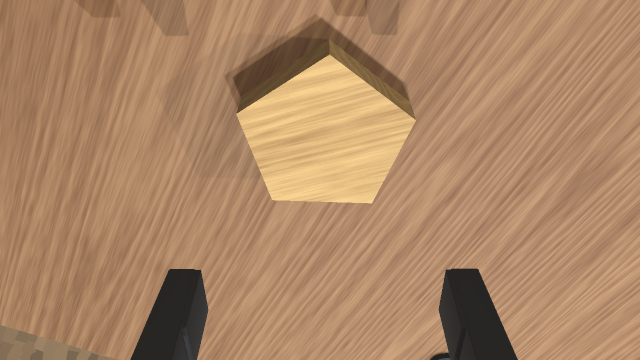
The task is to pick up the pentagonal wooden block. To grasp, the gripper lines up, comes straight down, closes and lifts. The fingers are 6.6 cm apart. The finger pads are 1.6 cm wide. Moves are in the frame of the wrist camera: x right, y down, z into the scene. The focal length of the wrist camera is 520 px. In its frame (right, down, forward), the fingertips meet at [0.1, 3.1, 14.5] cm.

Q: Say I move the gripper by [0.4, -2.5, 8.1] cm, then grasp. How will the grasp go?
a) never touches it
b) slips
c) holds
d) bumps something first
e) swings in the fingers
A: c
